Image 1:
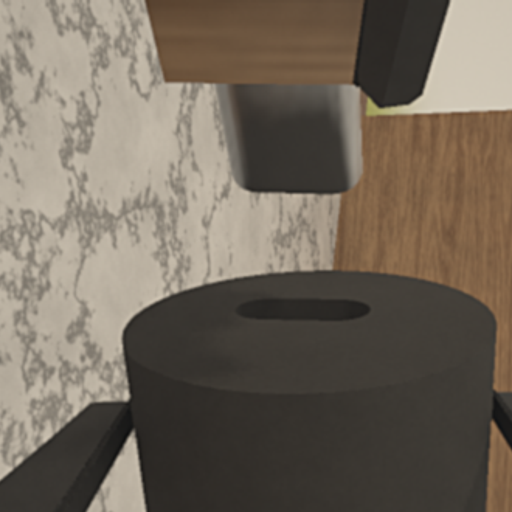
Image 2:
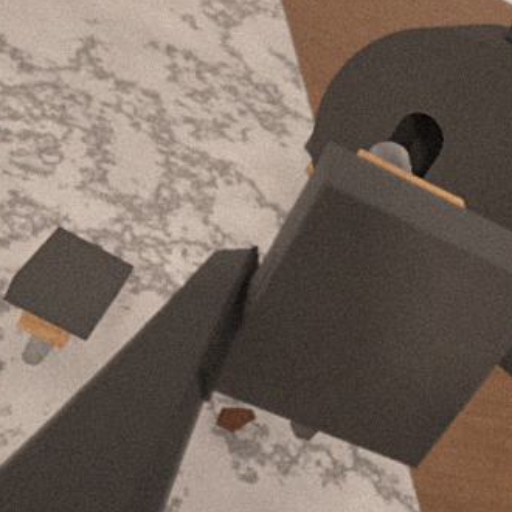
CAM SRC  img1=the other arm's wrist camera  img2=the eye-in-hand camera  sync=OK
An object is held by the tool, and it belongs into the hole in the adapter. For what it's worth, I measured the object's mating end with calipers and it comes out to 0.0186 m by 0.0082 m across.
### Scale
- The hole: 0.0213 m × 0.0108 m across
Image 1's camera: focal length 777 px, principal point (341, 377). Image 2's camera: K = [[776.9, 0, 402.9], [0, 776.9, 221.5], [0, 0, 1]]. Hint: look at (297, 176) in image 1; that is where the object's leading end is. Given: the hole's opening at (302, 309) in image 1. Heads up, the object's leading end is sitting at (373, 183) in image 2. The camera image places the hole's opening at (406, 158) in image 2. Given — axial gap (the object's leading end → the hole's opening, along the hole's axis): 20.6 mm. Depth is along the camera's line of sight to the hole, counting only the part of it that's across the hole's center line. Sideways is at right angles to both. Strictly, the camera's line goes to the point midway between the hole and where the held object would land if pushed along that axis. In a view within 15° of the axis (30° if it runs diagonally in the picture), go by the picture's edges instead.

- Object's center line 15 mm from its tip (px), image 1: (286, 79)
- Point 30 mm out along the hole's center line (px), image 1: (293, 105)
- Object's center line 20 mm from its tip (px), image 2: (374, 237)
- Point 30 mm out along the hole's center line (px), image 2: (339, 188)
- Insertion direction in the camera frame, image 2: [0.39, -0.24, 0.89]
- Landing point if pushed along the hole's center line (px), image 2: (415, 163)
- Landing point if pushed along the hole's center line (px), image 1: (303, 313)
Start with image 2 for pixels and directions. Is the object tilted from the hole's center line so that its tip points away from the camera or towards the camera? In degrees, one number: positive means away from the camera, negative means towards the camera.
17
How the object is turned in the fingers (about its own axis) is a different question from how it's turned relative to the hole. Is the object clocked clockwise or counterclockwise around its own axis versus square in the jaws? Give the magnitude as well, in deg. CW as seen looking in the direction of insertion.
31° clockwise
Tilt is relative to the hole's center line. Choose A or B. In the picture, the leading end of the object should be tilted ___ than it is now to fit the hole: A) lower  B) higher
A
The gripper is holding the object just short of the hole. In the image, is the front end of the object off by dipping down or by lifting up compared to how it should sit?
up
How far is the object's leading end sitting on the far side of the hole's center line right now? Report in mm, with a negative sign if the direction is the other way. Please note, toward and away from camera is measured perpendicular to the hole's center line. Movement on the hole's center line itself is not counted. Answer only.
-2
